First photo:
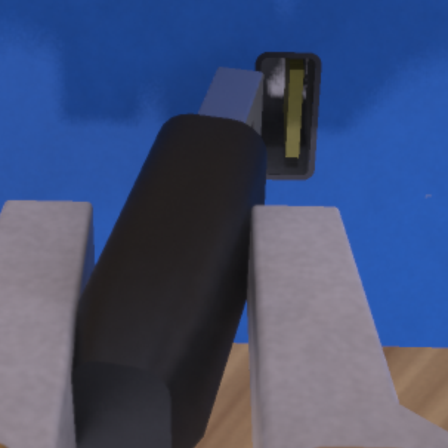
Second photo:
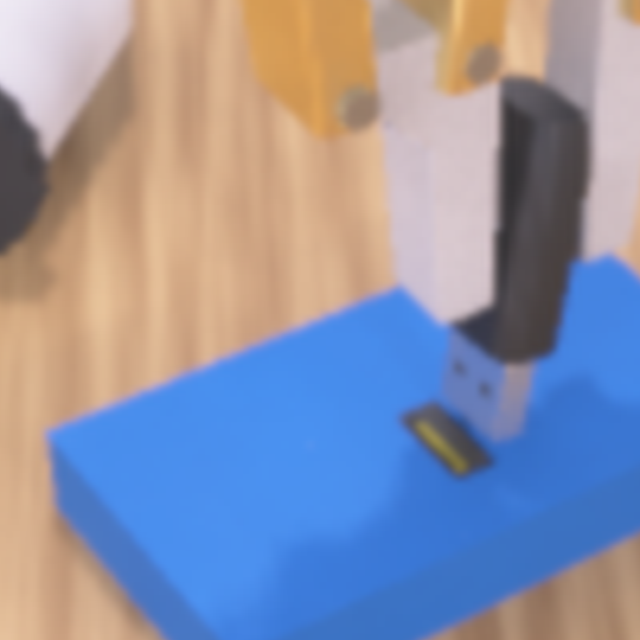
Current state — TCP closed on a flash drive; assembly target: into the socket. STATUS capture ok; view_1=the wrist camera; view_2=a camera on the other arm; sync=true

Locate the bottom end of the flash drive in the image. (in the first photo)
[239, 122]
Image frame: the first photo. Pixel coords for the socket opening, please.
[285, 118]
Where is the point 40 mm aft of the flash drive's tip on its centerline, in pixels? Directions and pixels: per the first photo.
[129, 406]
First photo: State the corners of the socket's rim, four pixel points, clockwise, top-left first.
[261, 57], [315, 58], [308, 175], [257, 174]
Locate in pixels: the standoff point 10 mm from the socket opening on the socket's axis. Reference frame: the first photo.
[288, 167]
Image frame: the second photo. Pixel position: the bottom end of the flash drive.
[479, 414]
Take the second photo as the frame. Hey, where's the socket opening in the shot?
[446, 439]
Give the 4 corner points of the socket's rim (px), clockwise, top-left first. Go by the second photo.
[400, 417], [434, 402], [493, 461], [458, 476]
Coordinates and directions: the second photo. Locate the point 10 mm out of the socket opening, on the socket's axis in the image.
[449, 378]
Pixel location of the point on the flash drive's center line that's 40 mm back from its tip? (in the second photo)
[533, 115]
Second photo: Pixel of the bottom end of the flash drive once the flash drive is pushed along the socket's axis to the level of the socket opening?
[478, 428]
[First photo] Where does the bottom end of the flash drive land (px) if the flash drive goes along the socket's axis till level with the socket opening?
[239, 112]
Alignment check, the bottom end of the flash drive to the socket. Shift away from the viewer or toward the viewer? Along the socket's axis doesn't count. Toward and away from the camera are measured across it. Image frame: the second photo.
toward
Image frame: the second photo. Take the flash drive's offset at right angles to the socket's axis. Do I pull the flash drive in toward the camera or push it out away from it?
Pull it in toward the camera, 2.4 mm.
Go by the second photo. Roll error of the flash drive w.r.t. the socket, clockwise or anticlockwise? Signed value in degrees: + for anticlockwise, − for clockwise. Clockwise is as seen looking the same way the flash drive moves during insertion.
-1
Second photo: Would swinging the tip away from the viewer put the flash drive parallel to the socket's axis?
yes
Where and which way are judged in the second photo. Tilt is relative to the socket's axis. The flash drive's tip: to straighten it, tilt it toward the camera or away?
Away, by 11°.
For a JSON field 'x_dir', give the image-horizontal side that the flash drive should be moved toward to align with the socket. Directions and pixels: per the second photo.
left
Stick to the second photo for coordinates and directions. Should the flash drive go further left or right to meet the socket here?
left
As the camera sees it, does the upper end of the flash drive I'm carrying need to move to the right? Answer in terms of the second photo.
No
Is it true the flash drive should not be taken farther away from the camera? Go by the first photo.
No
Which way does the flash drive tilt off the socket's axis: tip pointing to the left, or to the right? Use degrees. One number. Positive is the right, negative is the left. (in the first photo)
11
